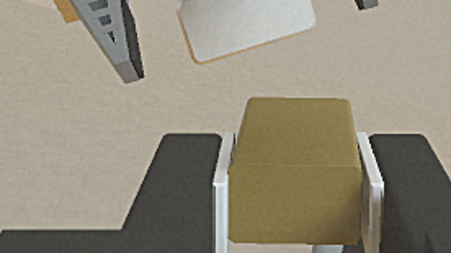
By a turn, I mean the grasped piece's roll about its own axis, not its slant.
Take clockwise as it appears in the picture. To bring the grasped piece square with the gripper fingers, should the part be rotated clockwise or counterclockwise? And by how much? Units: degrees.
0.0 degrees
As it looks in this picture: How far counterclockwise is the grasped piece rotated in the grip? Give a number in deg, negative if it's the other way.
0.0
